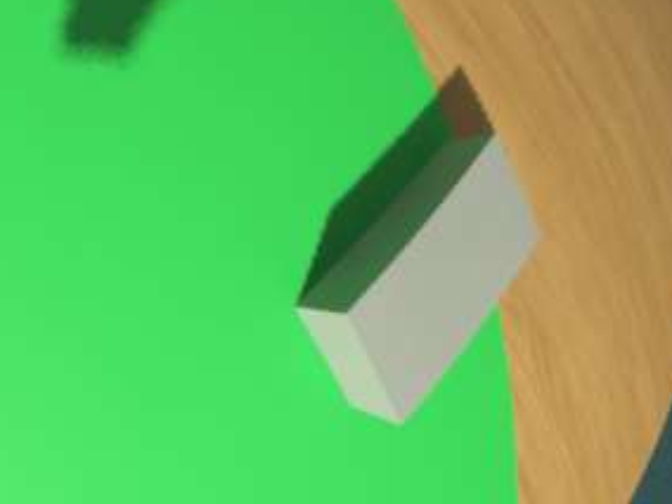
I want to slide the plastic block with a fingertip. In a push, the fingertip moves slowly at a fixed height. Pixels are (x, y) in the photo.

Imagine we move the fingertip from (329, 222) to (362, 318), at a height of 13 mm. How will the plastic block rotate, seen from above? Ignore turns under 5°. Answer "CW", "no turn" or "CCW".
CCW
